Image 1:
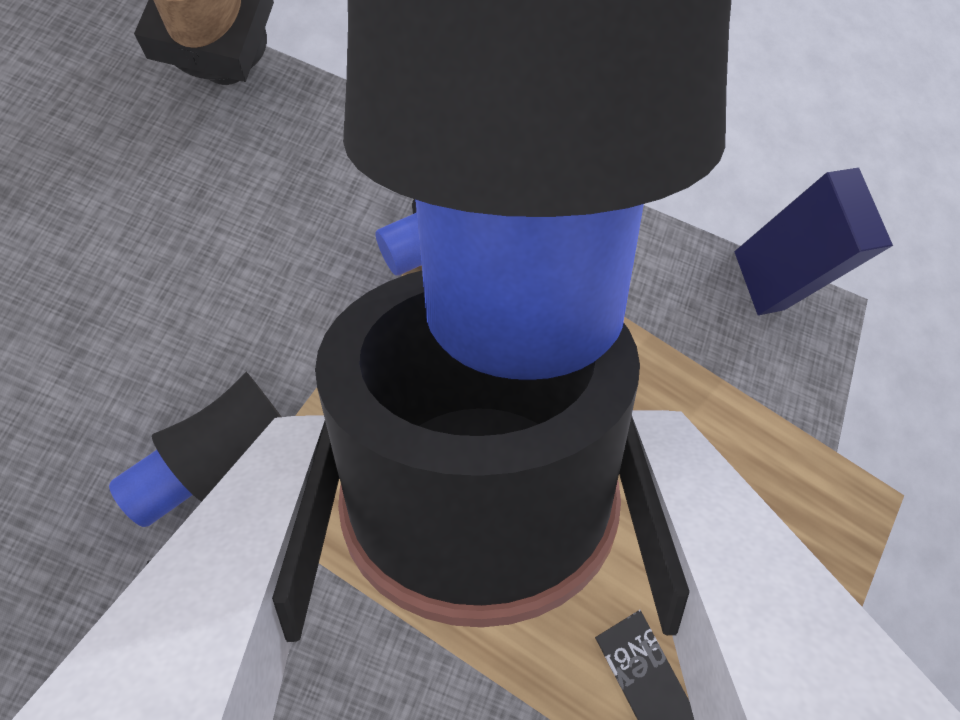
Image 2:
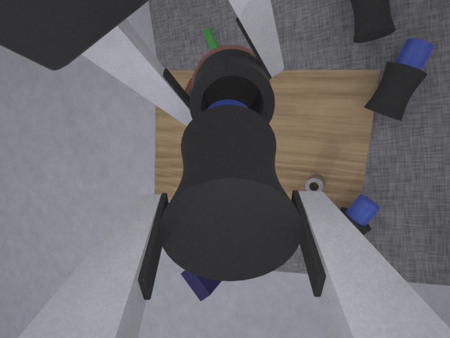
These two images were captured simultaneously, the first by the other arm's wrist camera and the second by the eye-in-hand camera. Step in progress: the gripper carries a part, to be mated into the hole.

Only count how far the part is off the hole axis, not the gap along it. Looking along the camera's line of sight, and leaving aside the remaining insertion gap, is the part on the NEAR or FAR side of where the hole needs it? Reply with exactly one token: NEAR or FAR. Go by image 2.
FAR
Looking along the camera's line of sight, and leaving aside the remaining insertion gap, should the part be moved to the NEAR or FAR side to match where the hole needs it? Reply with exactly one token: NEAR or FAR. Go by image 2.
NEAR
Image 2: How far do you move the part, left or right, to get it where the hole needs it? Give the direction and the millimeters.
2.4 mm right
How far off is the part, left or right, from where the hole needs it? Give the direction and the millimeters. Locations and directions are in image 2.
2.4 mm left
